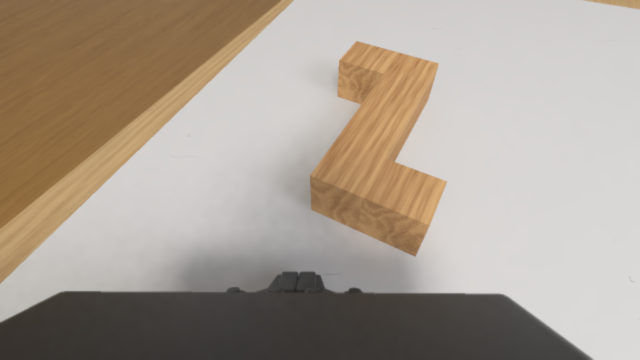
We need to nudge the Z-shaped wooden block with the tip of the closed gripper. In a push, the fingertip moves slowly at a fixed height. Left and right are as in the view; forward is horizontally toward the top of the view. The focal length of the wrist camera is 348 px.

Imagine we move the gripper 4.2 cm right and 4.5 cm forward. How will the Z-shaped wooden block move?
It slides, and turns counterclockwise by about 10° (seen from above).

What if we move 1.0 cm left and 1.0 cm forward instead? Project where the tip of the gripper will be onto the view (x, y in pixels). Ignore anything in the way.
(277, 266)
